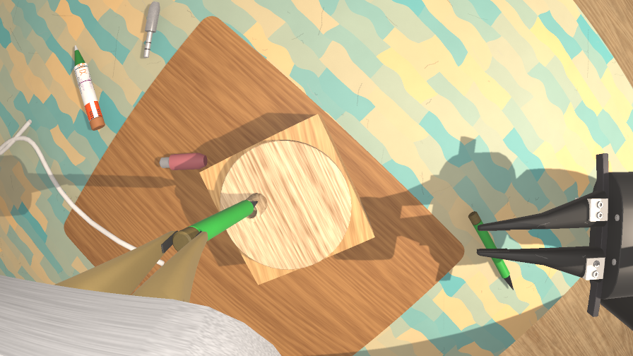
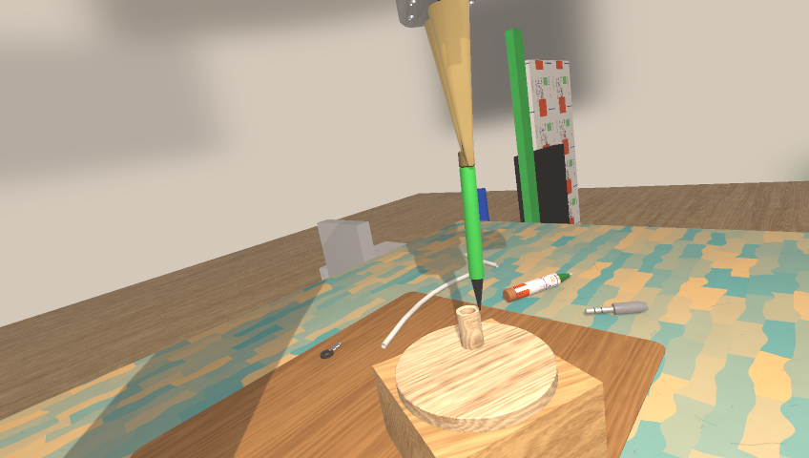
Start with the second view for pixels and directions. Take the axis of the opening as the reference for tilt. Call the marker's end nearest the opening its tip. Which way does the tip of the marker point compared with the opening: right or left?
Left
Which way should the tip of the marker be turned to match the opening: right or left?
Right
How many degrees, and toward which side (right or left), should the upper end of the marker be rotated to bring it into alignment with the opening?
3° to the left
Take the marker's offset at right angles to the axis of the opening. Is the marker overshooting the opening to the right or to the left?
right
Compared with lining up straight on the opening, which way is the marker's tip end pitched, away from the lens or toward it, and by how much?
Toward the lens, 5°
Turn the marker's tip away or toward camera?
away
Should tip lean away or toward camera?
away
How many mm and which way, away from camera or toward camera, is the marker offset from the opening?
6.2 mm toward the camera.
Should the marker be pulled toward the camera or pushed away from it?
pushed
